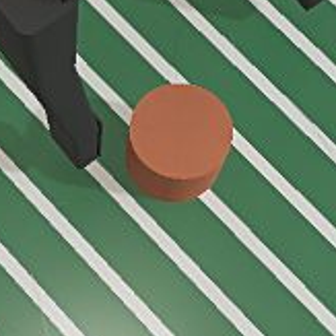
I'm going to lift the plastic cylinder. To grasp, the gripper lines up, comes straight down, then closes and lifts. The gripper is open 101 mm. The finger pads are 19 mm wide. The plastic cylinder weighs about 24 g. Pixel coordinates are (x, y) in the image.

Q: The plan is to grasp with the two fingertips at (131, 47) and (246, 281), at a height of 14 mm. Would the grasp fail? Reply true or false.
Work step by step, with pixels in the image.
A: Way in: clear.
The fingers overlap it by 9 mm from their tips.
Width at the pads: 37 mm
Once gripped, the pads press on it head-on.
Weight: about 24 g
Center of mass: (176, 144), 1 mm horizontally from the middle of where it's gripped
The pads can hold that.
Answer: false
